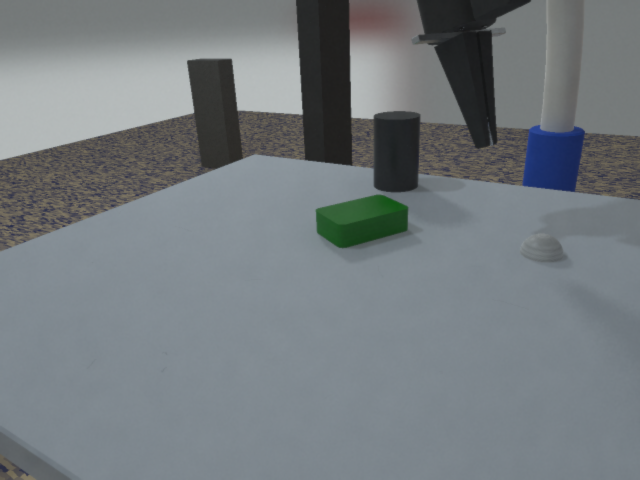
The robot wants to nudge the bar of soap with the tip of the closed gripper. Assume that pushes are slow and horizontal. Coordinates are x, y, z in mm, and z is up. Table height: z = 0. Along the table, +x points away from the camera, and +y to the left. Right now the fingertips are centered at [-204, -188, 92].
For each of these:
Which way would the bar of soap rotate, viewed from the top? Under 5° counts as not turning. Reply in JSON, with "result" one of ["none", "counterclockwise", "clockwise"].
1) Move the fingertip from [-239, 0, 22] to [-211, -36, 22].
{"result": "none"}
